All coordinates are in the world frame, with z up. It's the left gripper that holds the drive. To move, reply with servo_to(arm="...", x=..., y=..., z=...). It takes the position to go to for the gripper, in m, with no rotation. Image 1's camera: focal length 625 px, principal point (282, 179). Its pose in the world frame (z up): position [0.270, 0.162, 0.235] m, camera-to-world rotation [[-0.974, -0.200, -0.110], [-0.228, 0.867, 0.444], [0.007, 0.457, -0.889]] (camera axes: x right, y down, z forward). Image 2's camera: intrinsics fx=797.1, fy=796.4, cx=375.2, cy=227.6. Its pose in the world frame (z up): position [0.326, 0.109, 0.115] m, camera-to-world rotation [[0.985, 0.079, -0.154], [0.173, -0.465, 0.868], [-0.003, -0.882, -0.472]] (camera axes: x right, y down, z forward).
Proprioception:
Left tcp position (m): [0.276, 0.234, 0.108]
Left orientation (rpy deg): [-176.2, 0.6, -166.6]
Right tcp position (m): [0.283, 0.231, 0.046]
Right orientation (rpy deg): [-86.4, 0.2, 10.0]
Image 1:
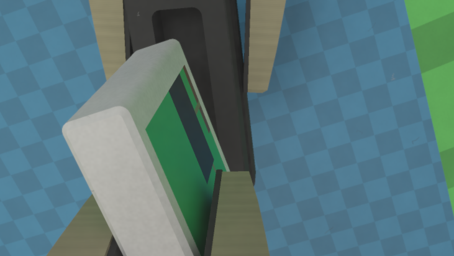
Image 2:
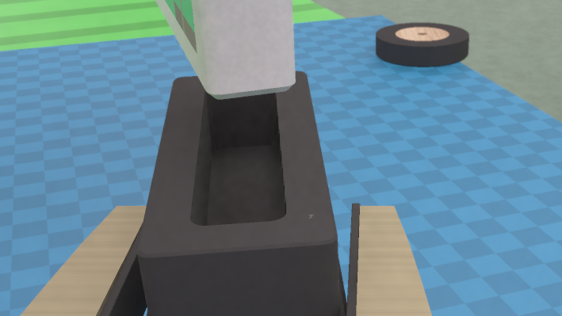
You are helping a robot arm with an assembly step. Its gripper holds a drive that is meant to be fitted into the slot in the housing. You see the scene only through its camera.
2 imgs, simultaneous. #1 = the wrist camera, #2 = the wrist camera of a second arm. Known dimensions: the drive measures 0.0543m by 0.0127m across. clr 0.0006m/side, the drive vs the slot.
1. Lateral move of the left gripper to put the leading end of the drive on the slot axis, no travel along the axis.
servo_to(arm="left", x=0.280, y=0.231, z=0.108)
